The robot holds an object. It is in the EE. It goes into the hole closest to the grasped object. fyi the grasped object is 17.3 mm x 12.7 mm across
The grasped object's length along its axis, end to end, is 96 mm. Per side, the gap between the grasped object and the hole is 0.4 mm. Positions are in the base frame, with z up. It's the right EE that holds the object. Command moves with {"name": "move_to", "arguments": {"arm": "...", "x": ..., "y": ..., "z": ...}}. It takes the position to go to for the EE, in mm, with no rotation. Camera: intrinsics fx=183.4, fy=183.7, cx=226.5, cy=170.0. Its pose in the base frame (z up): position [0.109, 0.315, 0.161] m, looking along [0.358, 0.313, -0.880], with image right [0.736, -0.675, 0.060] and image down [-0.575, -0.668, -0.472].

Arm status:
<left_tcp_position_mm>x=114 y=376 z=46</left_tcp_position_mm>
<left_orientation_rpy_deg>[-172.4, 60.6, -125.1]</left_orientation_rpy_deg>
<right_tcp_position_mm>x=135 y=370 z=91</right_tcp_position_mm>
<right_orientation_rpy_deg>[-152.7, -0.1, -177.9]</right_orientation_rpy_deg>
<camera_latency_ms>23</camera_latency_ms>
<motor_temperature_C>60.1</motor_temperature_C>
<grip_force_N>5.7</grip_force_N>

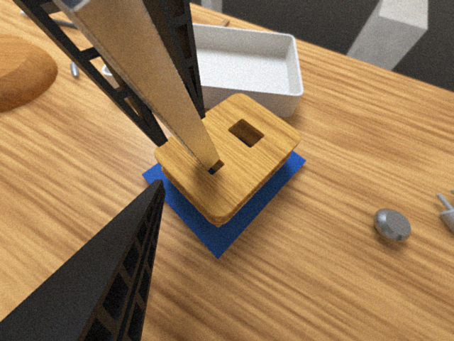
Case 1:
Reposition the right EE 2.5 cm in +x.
{"name": "move_to", "arguments": {"arm": "right", "x": 160, "y": 370, "z": 91}}

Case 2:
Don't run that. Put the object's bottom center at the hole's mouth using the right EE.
{"name": "move_to", "arguments": {"arm": "right", "x": 138, "y": 369, "z": 83}}
